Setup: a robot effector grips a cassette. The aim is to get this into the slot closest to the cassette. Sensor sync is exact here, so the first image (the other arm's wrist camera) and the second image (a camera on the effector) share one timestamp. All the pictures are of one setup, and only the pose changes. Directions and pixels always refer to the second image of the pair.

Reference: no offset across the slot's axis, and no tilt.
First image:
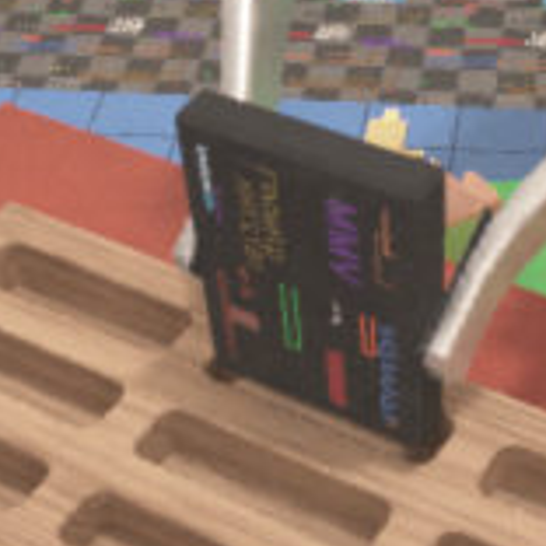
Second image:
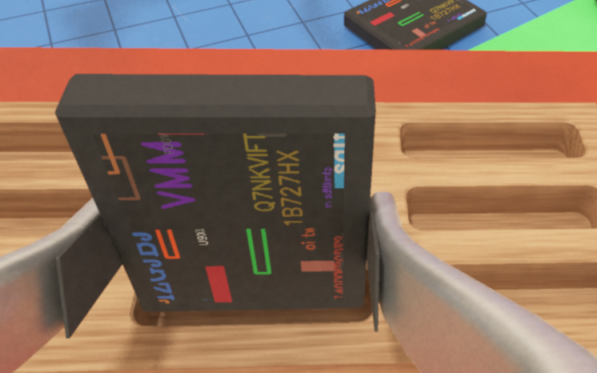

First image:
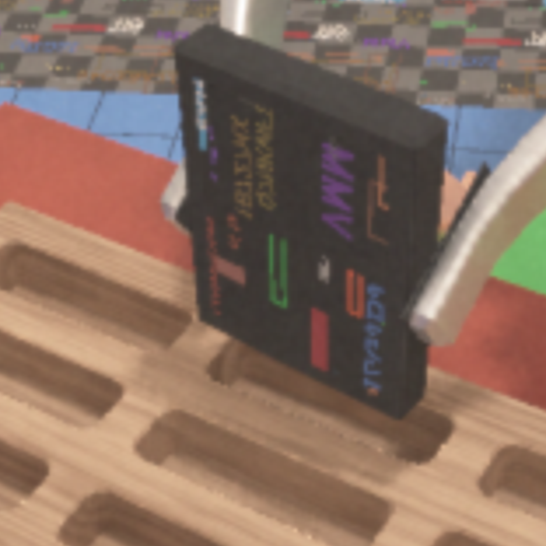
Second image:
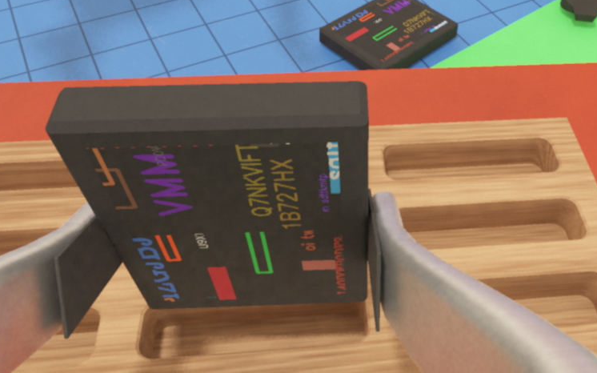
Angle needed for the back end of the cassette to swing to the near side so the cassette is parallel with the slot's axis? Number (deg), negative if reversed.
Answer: -3
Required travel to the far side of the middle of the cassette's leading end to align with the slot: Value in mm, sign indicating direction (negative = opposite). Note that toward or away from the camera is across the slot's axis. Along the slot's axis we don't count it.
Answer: -1.8
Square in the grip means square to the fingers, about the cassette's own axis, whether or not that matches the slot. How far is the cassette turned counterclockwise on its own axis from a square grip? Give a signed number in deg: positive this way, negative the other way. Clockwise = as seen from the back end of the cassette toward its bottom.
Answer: 0
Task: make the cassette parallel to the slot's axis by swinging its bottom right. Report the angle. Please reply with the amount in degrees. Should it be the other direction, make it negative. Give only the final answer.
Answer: -3
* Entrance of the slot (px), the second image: (255, 320)
